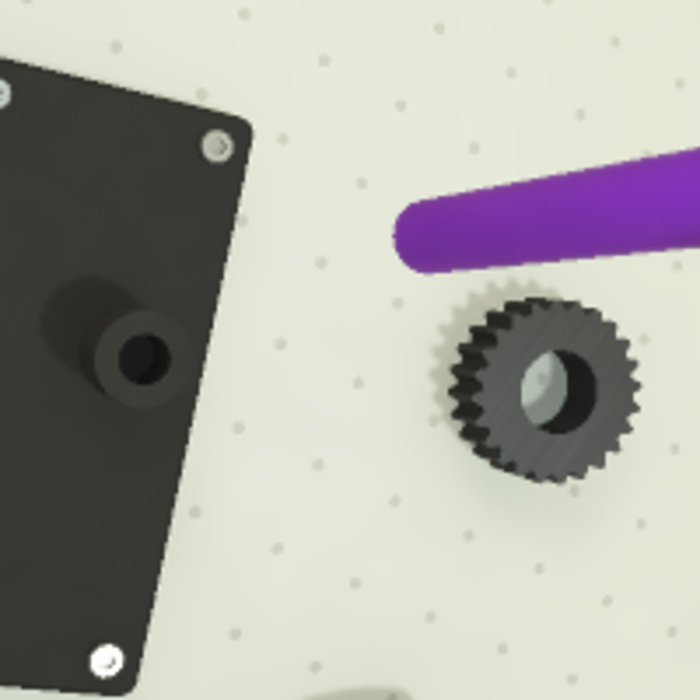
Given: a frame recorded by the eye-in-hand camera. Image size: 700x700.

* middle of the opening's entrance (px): (144, 359)
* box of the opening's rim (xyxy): [118, 333, 170, 385]
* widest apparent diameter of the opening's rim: 53 px
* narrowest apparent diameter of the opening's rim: 50 px
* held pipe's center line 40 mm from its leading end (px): (672, 201)
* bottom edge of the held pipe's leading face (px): (428, 274)

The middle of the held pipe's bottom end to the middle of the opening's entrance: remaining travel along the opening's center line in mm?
Hard to tell when looking along the axis: roughly 81 to 105 mm. A side view would settle it.
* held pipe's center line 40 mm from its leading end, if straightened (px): (622, 236)
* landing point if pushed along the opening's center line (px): (216, 237)

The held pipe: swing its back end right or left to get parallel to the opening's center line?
left

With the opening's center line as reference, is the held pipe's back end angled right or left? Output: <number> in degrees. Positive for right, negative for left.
6

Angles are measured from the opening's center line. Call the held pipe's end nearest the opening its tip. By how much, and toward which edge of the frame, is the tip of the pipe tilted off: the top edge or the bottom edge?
4° toward the bottom edge

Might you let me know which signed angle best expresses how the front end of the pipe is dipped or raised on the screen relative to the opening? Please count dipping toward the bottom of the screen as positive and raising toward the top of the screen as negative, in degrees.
+4°

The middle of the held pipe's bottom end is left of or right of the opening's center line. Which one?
right

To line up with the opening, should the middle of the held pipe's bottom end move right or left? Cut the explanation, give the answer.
left

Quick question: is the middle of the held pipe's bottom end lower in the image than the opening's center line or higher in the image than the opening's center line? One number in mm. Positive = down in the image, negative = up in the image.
-16.8

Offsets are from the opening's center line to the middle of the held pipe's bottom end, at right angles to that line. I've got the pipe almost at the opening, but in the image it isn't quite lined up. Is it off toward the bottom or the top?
top
